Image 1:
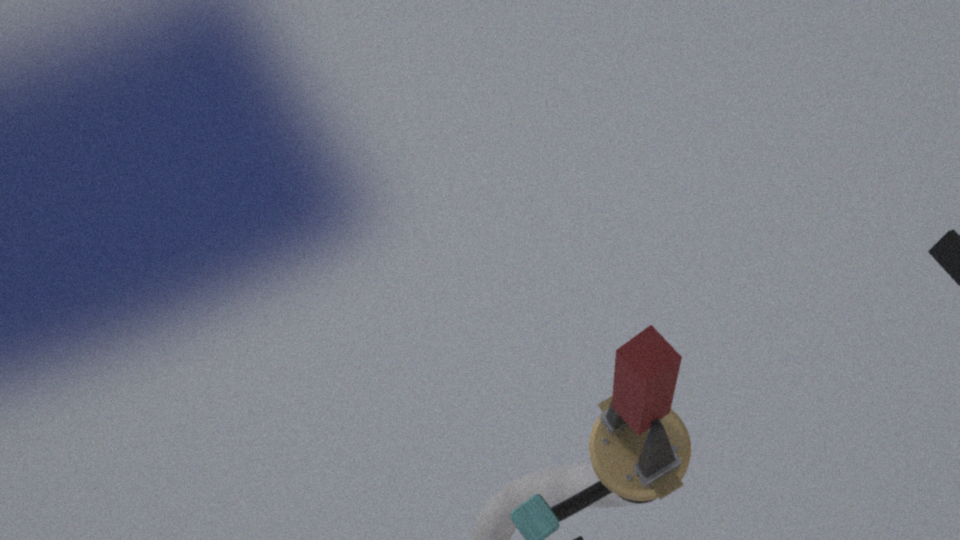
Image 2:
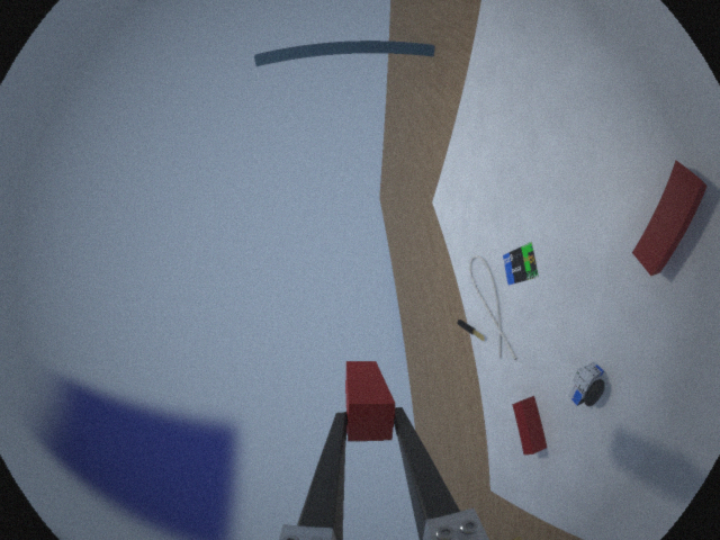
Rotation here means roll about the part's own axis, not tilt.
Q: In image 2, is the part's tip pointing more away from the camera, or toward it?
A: away
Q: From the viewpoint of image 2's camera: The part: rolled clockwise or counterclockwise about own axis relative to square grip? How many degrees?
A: 7 deg clockwise
